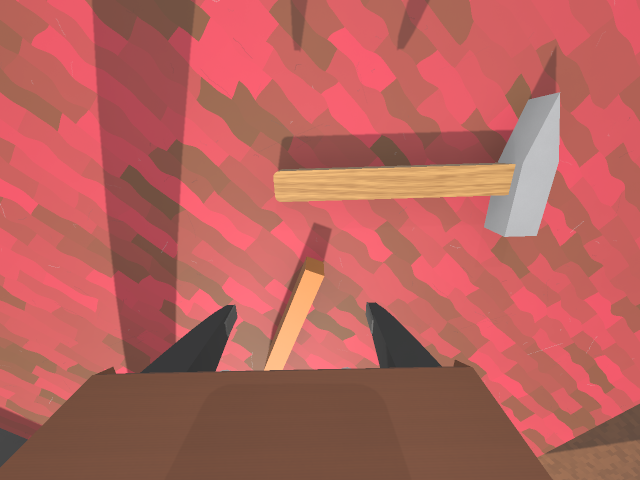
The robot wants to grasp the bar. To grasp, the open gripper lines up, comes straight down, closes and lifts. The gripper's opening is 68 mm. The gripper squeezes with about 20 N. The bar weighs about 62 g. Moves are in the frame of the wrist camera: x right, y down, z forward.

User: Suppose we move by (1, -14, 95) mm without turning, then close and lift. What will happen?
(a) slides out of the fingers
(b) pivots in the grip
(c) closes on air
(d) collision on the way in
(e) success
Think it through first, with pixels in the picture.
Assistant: Open fingertips: (273, 265) and (347, 264)
Their height above the table: 23 mm
Way in: clear.
The fingers overlap it by 6 mm from their tips.
They meet a corner or a slope.
That's too steep for friction to hold.
Answer: a

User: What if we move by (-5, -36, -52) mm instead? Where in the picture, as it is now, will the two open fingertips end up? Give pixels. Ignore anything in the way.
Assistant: (164, 243) and (381, 239)

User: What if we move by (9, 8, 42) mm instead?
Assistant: (269, 305) and (366, 303)

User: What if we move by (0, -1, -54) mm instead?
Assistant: (176, 360) and (398, 355)

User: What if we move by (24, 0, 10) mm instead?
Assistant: (285, 305) and (404, 303)
